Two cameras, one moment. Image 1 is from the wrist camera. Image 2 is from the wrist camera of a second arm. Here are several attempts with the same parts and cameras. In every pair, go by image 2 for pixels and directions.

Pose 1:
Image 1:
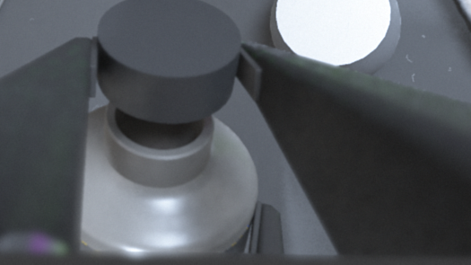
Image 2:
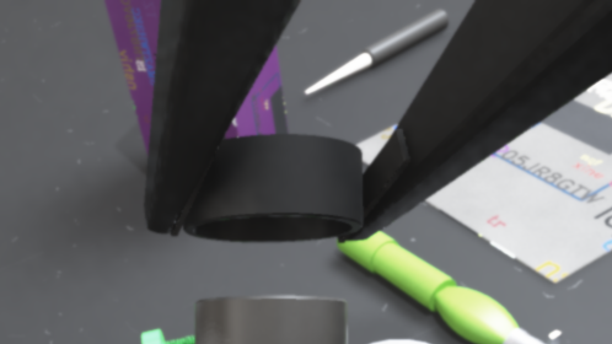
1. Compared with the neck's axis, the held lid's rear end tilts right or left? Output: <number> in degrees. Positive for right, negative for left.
0

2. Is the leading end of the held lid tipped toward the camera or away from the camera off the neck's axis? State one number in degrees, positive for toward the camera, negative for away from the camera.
0
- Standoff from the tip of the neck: 11.7 mm

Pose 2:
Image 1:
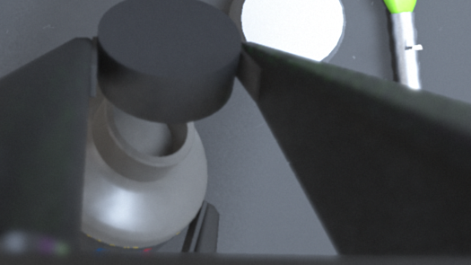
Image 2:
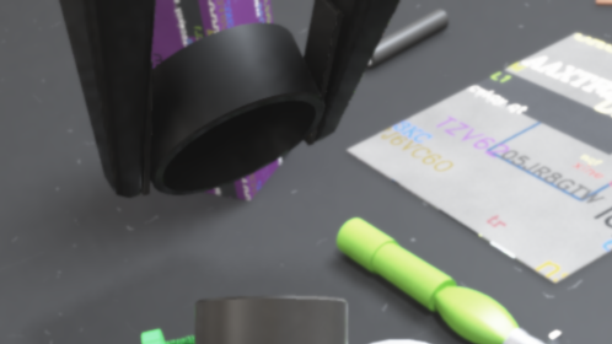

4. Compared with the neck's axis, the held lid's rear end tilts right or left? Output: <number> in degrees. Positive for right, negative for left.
-23

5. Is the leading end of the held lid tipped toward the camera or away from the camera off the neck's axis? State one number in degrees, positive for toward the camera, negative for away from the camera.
+7
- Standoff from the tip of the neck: 23.5 mm

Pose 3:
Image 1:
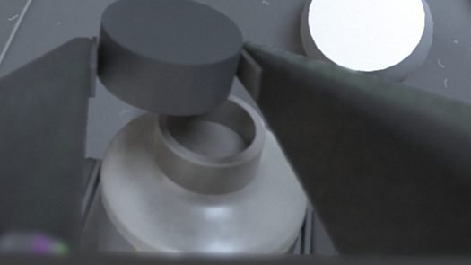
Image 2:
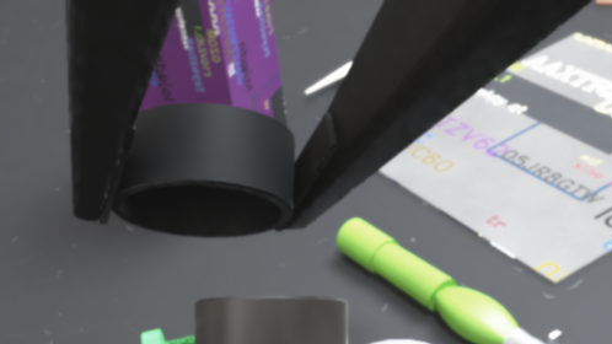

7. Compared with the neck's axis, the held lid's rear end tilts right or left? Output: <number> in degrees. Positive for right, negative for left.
+3

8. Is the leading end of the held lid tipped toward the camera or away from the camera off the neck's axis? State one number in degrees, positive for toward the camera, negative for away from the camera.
+8
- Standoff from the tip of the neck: 14.0 mm
